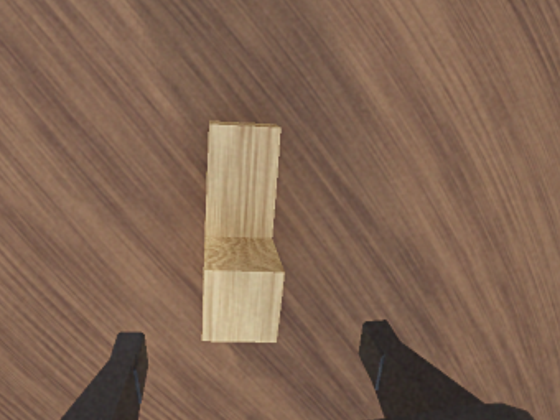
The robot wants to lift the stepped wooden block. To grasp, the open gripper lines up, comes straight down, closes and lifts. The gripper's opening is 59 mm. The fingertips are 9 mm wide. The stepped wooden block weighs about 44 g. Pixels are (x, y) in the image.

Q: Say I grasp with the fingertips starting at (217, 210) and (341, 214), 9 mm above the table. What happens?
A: A finger hits the stepped wooden block on the way in.
